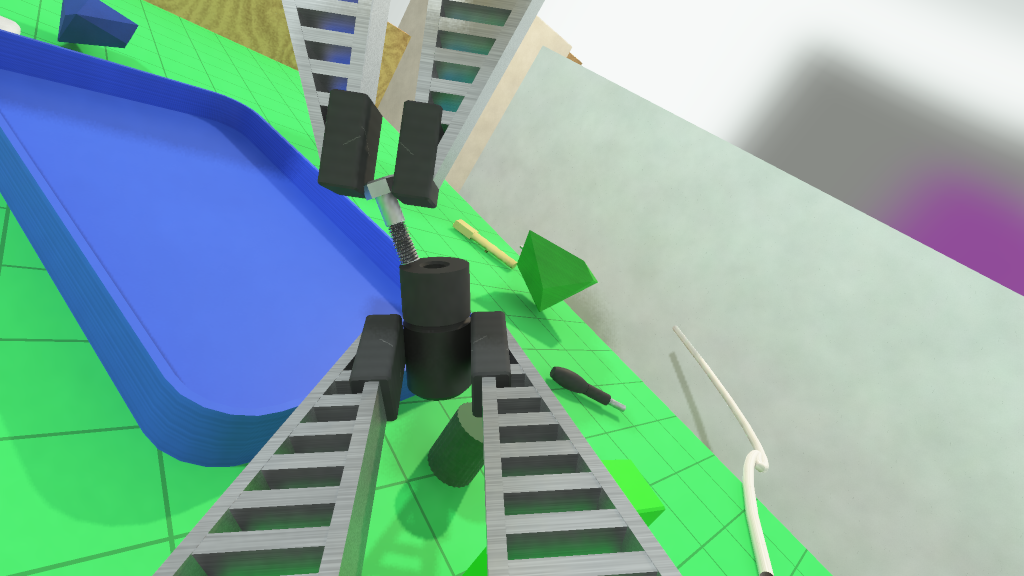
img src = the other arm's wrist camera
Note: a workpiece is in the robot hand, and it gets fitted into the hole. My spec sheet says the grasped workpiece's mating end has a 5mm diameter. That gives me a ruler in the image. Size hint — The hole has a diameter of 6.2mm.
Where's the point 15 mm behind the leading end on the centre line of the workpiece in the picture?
[388, 203]
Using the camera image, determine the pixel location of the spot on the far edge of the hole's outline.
[434, 261]
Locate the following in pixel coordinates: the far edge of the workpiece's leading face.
[410, 260]
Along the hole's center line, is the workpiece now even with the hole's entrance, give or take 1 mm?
yes
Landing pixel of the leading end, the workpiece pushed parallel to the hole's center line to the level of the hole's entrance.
[410, 265]
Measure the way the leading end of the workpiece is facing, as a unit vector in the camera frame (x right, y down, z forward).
[0.31, 0.92, 0.23]
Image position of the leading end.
[410, 261]
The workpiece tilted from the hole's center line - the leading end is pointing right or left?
right
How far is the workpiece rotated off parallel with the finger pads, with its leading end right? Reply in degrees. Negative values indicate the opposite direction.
26
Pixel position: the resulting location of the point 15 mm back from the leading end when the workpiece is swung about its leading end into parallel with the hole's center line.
[406, 200]
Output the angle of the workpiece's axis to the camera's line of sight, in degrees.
82
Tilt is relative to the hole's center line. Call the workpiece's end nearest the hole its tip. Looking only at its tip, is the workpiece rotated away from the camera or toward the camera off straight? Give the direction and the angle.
Toward the camera, 5°
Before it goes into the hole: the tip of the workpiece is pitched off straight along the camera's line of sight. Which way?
Toward the lens
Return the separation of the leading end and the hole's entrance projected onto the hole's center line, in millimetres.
1
